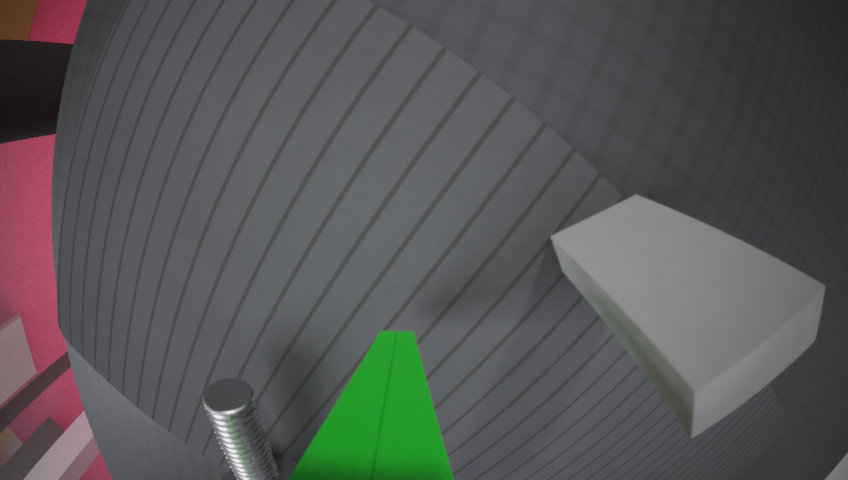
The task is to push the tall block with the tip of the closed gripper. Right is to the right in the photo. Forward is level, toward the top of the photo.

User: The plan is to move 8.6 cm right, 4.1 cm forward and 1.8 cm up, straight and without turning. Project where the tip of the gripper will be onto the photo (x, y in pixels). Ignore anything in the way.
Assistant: (706, 234)

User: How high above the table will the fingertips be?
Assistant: 3.0 cm

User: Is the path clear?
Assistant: No.

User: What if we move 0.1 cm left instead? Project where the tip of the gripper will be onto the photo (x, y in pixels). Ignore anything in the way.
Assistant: (395, 341)

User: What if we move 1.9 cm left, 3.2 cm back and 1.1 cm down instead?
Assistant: (355, 389)

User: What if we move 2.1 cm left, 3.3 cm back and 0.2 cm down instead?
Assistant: (346, 405)

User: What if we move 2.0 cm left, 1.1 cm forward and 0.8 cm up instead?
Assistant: (323, 322)
